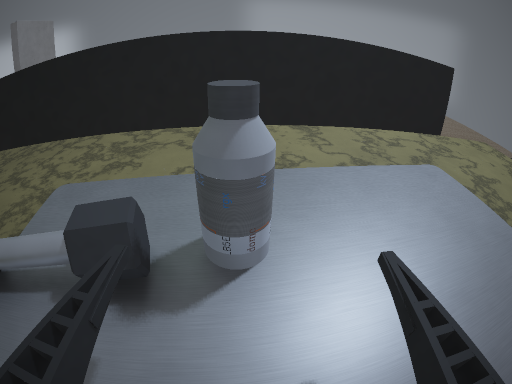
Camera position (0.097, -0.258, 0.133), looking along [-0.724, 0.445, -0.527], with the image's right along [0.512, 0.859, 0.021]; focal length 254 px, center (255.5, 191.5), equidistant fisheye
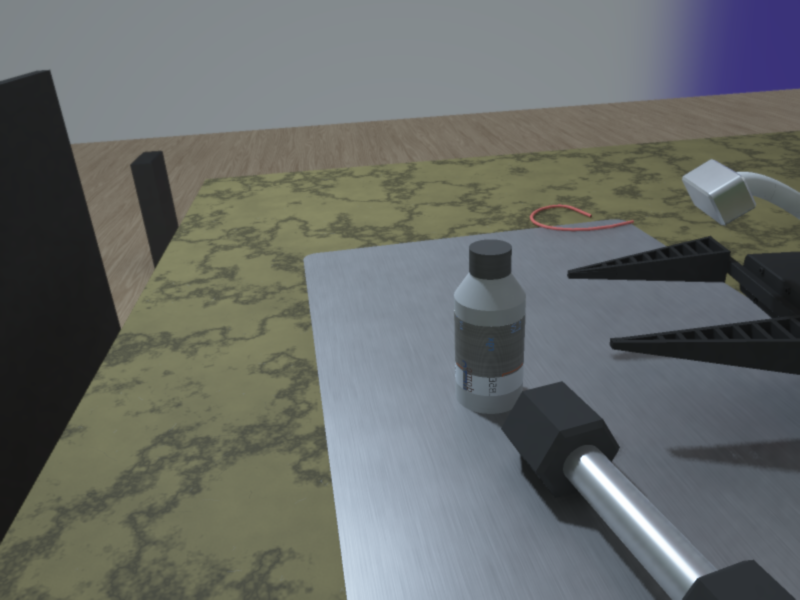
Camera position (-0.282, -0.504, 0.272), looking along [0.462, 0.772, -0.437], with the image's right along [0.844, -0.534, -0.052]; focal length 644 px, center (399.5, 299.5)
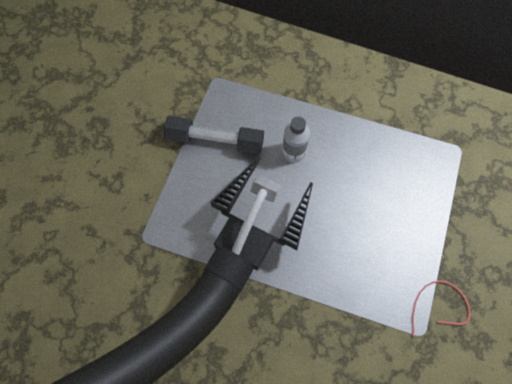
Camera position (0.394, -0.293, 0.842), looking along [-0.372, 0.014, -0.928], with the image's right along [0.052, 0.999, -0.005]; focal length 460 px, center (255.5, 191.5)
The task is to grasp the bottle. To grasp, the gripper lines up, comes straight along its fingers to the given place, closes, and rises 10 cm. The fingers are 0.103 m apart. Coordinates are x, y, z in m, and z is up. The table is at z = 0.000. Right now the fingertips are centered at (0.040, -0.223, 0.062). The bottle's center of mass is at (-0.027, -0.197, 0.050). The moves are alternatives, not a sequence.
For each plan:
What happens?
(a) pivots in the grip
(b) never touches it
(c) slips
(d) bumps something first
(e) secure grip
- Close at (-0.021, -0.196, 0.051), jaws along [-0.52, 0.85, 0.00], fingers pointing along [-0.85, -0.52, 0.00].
e
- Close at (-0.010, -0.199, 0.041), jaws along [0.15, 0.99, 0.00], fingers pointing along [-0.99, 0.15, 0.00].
c
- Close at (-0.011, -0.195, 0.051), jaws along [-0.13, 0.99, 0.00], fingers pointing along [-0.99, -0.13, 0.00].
c
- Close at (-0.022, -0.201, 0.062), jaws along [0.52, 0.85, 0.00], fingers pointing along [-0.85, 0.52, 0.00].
e
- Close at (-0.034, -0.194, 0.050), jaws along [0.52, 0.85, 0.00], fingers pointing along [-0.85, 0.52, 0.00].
d
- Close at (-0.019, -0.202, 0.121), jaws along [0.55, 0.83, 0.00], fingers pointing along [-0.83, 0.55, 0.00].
b
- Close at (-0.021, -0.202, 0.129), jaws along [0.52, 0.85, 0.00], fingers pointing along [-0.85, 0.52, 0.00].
b
